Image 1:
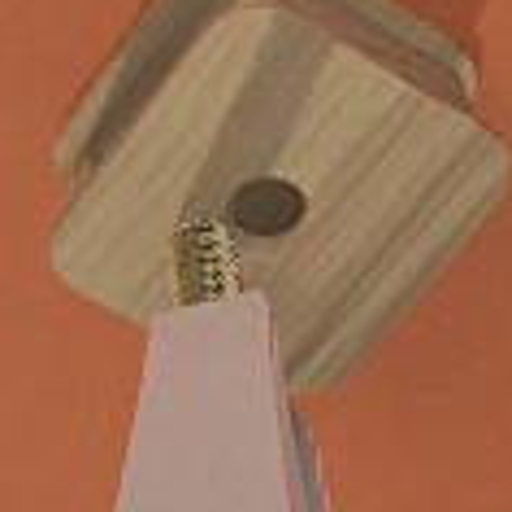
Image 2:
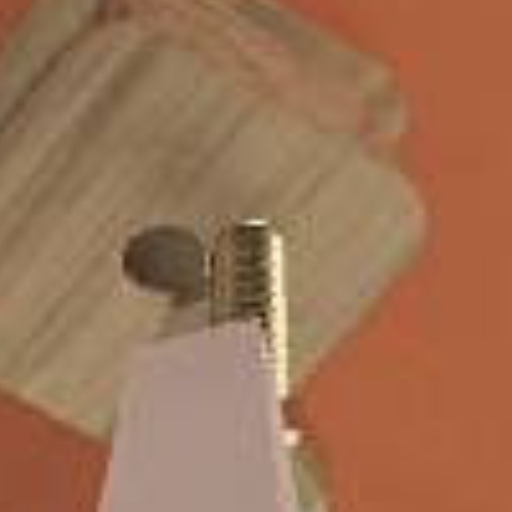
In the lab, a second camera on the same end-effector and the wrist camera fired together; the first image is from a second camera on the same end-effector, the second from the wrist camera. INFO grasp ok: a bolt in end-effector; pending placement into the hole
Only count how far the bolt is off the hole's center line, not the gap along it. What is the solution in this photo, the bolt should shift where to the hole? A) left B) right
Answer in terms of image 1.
B
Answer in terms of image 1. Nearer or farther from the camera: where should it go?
nearer
